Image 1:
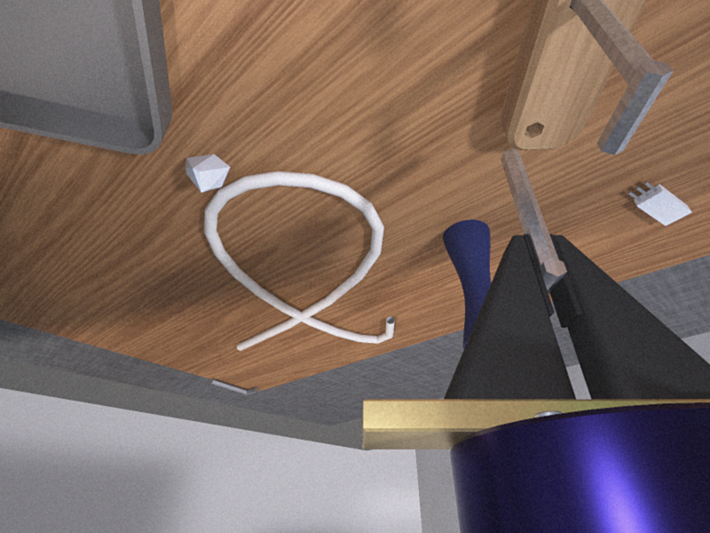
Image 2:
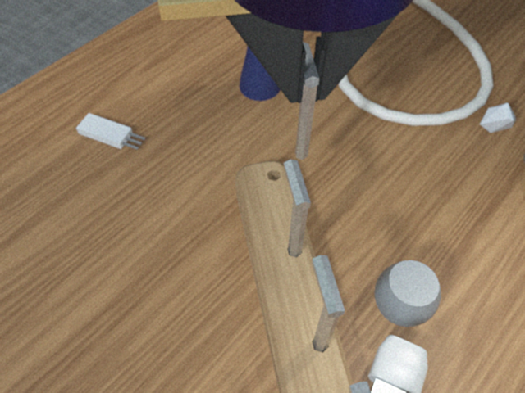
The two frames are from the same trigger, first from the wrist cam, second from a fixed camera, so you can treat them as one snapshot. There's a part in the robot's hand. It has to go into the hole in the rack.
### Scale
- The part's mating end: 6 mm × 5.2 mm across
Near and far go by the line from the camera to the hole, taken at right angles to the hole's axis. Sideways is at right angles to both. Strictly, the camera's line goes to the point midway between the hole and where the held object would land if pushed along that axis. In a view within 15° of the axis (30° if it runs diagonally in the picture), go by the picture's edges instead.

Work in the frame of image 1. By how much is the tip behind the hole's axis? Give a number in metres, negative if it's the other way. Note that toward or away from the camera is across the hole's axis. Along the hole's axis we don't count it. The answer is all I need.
-0.007
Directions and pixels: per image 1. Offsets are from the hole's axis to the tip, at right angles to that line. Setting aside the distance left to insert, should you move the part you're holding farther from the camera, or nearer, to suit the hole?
Farther
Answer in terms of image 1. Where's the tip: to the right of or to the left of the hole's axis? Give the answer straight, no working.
Left
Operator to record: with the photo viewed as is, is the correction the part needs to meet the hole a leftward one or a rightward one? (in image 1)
Rightward
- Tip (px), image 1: (509, 155)
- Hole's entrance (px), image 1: (534, 130)
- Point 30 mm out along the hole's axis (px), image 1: (560, 191)
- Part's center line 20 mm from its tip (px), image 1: (524, 199)
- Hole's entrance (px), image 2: (273, 175)
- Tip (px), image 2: (301, 155)
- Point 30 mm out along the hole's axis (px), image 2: (275, 133)
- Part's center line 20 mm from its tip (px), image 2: (304, 125)
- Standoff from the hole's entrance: 0.014 m
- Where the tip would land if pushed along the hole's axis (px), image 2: (299, 173)
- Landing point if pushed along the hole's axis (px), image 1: (500, 129)
